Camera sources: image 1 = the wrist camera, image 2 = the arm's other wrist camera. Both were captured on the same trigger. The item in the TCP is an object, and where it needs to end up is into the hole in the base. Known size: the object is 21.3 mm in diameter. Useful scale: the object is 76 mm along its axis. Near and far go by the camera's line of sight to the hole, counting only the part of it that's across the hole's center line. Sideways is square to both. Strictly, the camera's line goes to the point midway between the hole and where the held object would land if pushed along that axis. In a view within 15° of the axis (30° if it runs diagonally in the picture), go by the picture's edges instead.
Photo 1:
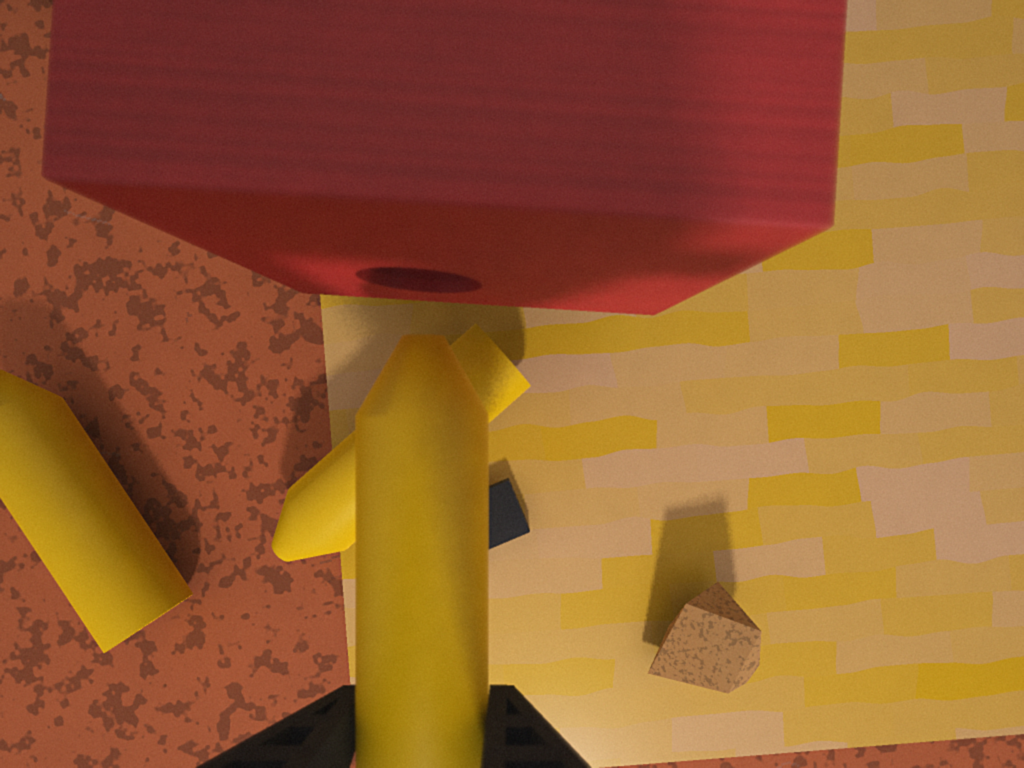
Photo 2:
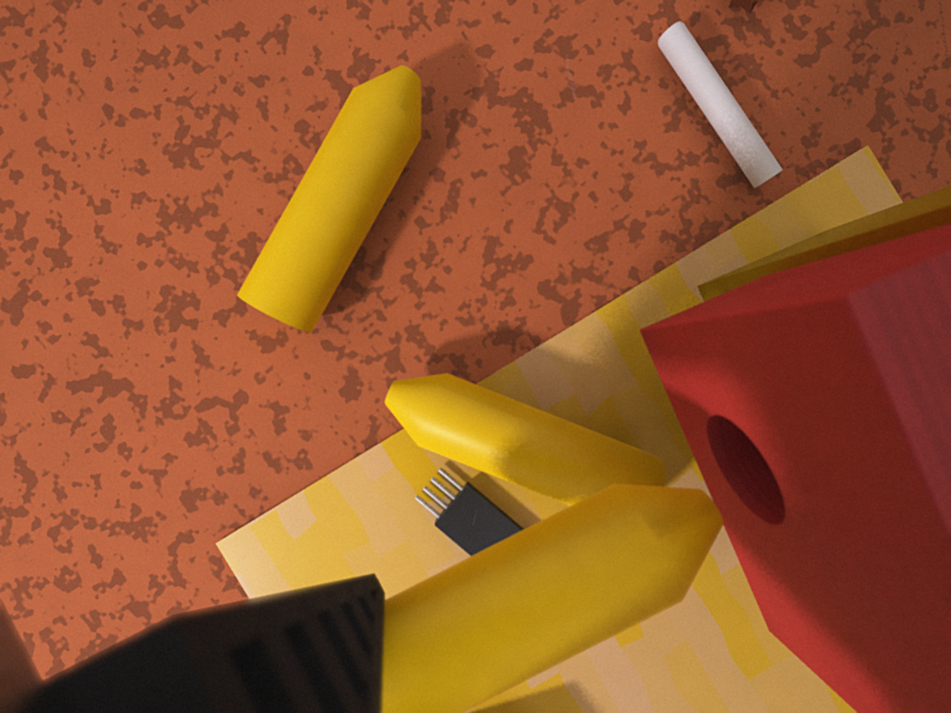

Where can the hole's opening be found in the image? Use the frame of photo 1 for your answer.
(420, 281)

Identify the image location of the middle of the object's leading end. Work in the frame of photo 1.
(423, 336)

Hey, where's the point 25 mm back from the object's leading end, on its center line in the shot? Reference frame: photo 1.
(423, 489)

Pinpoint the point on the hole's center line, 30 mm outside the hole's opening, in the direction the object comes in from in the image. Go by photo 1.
(409, 454)

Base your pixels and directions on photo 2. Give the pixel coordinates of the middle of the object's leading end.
(710, 506)

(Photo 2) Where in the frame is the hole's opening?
(742, 468)

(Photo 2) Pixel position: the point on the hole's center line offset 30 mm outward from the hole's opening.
(594, 532)

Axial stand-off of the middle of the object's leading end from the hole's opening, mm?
9.8 mm

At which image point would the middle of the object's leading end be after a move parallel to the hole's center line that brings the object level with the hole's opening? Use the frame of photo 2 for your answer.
(761, 484)

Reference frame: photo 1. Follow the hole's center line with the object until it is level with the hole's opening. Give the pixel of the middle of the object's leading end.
(427, 276)

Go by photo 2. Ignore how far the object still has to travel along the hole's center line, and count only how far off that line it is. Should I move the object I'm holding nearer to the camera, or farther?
I should move it farther.

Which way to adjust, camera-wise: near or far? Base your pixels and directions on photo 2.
Far.

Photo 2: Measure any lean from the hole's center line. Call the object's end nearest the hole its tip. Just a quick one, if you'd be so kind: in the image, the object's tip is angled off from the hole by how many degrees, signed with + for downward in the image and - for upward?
-3°

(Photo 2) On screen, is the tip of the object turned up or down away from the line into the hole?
up

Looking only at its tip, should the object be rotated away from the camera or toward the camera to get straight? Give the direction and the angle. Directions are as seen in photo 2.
Away from the camera, 2°
